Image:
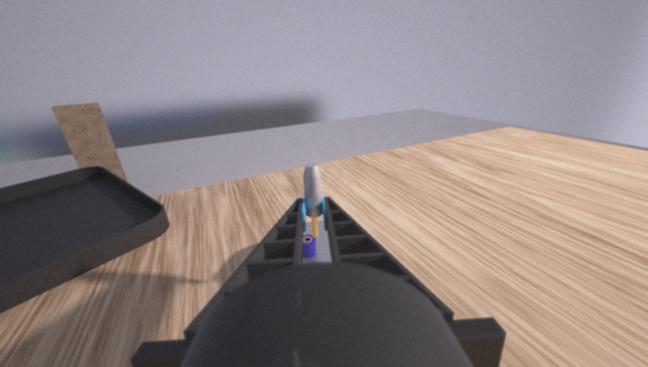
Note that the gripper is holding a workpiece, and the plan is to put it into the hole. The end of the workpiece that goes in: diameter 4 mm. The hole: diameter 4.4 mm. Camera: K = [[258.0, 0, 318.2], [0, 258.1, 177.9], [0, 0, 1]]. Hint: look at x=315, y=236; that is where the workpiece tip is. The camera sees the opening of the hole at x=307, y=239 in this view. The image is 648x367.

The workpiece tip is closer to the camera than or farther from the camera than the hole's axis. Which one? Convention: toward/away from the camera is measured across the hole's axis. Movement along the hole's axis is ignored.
Closer
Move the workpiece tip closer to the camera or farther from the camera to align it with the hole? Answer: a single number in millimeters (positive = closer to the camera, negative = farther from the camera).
-8.2
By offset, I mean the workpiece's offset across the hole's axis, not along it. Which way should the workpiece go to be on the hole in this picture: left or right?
left
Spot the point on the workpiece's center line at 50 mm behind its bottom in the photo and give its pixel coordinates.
x=311, y=166
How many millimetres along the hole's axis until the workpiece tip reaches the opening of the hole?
8.2 mm
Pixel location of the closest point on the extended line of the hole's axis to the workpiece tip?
x=306, y=229
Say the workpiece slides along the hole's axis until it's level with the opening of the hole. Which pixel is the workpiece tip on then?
x=316, y=246
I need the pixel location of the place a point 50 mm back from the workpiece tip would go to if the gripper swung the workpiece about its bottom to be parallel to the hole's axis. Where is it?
x=311, y=166
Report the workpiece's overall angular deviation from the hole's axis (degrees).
0 deg
